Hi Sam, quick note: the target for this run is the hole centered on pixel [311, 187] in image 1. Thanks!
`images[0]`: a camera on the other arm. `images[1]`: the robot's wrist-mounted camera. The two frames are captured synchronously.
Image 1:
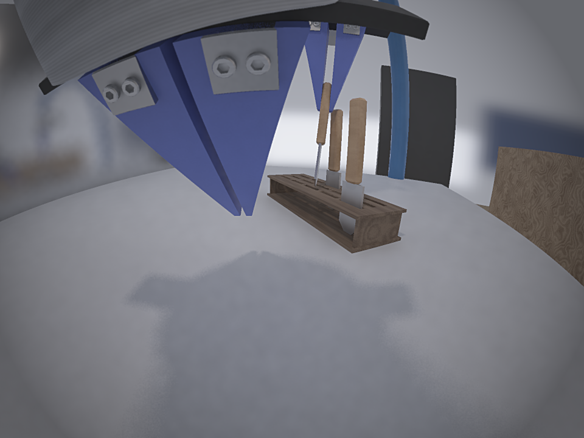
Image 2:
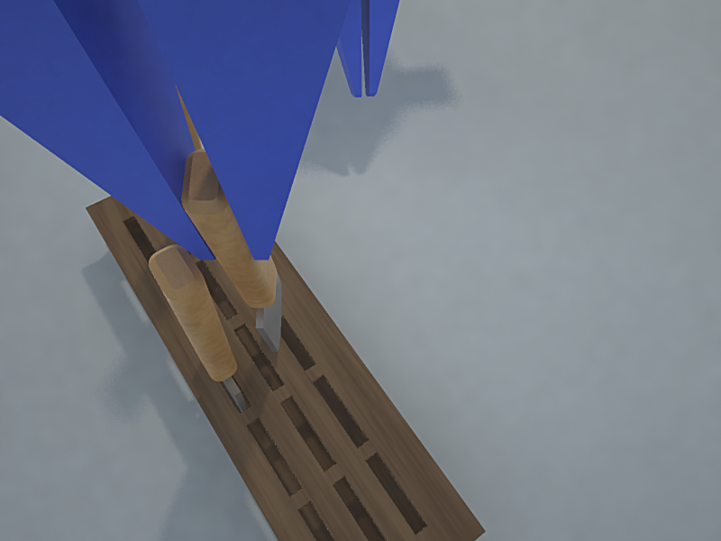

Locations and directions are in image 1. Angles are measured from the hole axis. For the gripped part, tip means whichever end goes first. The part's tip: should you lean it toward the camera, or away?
away

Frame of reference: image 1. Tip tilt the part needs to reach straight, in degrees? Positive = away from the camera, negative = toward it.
+7°

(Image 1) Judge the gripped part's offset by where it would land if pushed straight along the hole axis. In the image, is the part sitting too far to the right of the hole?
Yes

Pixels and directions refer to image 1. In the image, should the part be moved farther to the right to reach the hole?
No

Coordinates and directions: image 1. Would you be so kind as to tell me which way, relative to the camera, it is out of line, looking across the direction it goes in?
Toward the camera

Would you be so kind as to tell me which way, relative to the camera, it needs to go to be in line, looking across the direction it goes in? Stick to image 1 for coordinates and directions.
Away from the camera

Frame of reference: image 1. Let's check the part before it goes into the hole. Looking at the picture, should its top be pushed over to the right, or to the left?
Left
